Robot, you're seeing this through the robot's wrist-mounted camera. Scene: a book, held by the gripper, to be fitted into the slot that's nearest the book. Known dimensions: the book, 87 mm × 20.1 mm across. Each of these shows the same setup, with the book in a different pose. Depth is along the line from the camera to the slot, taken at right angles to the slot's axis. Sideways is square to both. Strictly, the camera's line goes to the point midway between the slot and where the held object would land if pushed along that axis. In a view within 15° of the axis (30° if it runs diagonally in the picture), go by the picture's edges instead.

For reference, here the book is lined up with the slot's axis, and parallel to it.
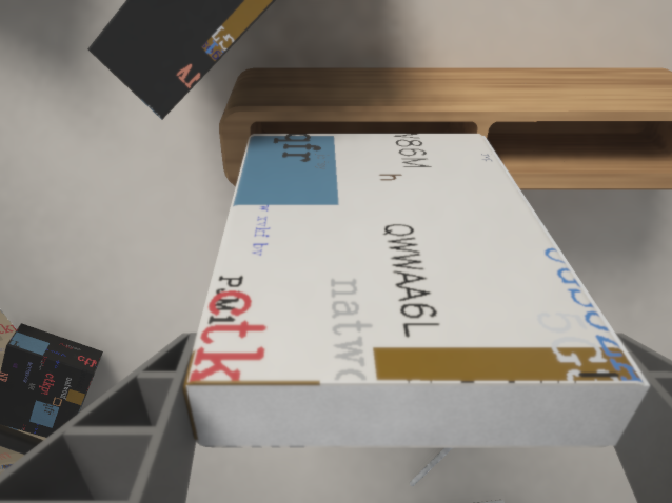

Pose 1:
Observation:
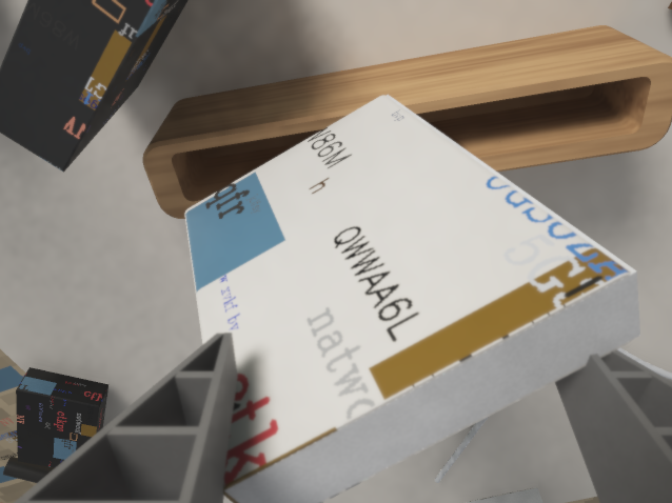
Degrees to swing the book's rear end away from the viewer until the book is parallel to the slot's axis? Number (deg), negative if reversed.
4
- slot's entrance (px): [284, 162]

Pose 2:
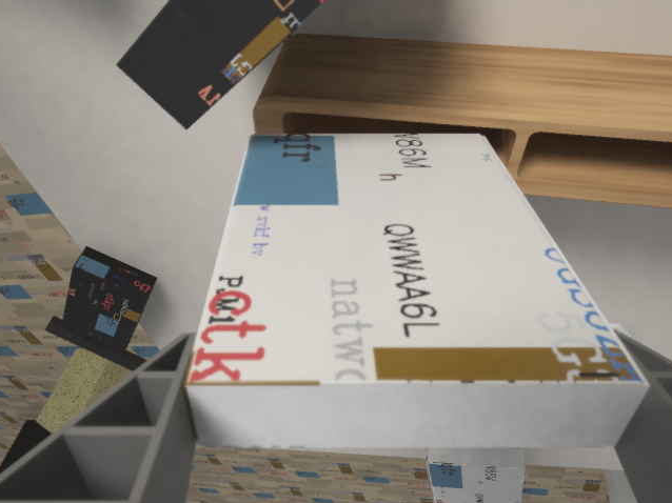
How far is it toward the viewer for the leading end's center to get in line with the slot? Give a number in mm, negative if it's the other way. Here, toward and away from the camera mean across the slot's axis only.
1.1
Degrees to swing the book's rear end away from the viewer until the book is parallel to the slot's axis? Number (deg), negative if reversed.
13
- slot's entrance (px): [394, 144]

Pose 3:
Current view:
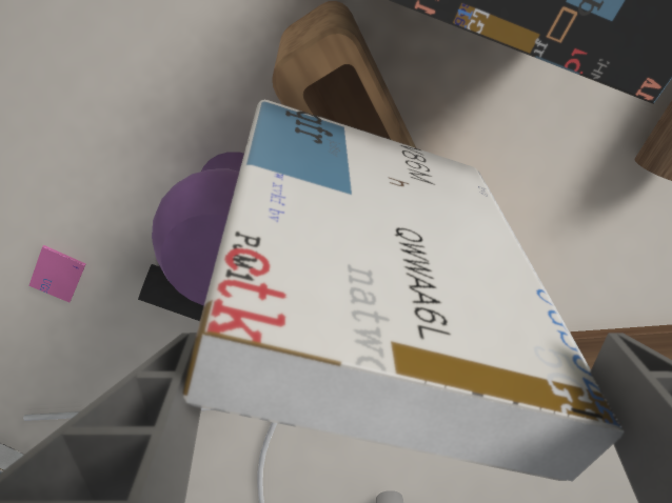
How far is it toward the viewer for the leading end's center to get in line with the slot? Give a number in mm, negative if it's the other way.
-11.5
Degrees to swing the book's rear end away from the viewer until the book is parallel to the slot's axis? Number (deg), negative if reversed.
0
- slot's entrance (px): [378, 176]

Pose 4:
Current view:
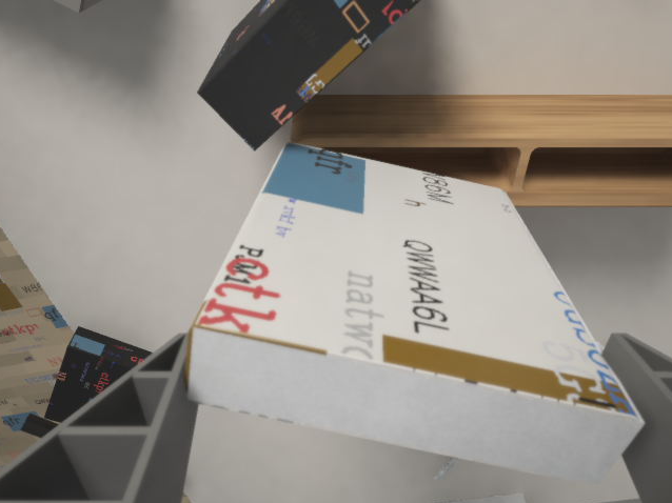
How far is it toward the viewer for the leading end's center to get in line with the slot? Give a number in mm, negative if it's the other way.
-10.2
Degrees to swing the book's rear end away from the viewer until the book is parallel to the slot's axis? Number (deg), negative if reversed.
8
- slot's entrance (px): [416, 170]

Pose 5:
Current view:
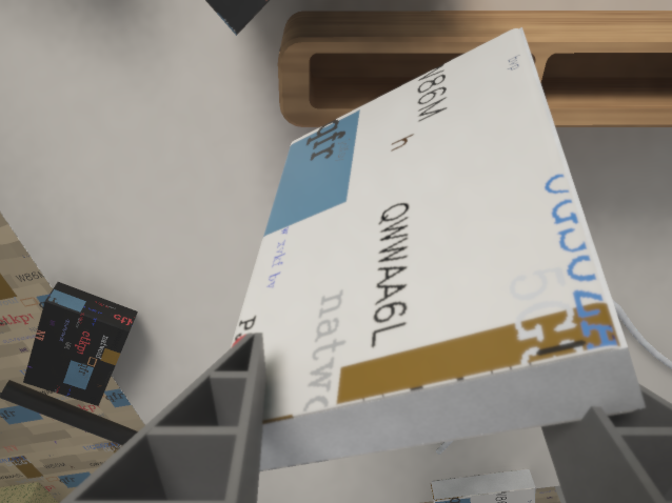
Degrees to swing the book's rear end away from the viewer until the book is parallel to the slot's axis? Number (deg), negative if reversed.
-4
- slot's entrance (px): [419, 81]

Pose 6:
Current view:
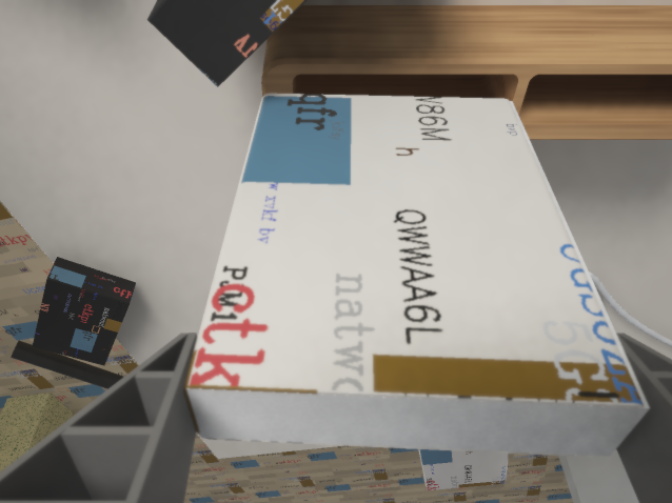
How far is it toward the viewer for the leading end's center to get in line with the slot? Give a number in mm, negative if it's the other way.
-8.0
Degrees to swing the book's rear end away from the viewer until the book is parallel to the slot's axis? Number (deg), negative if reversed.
3
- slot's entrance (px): [402, 100]

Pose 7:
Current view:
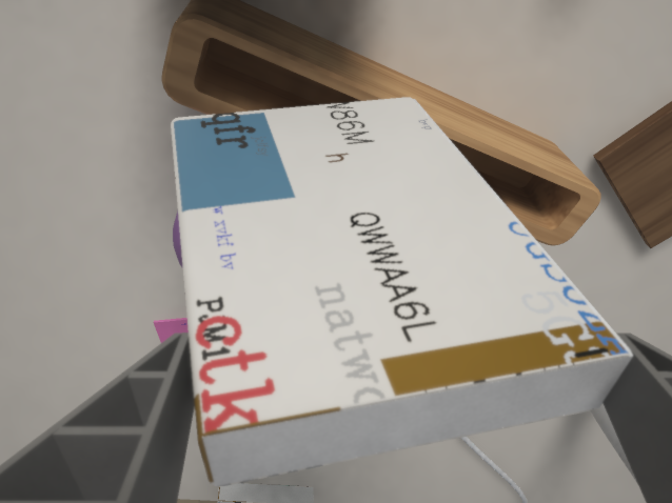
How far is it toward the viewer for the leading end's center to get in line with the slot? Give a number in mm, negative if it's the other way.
-1.0
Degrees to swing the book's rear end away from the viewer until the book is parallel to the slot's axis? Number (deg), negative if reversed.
-5
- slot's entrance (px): [304, 106]
